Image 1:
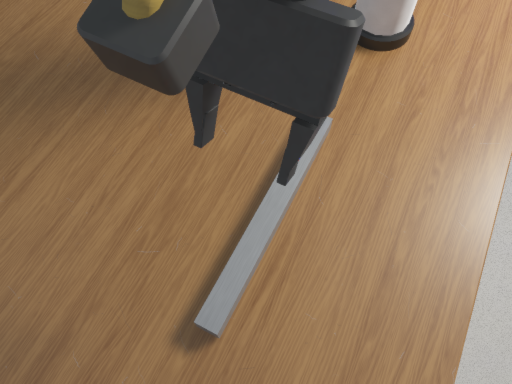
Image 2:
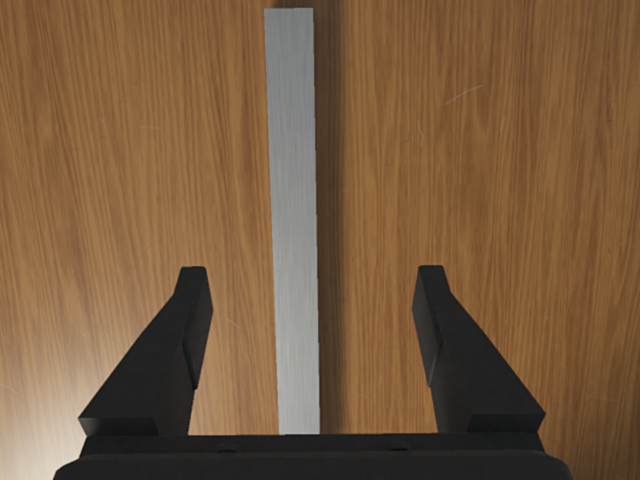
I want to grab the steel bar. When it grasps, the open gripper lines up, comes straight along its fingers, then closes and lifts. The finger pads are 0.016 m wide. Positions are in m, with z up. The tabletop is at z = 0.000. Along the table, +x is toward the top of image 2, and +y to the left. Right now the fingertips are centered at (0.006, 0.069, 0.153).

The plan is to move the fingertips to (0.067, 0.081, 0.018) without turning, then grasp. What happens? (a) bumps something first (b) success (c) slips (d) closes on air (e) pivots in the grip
e

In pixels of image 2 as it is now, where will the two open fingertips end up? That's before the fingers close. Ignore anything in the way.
(231, 97) and (348, 97)
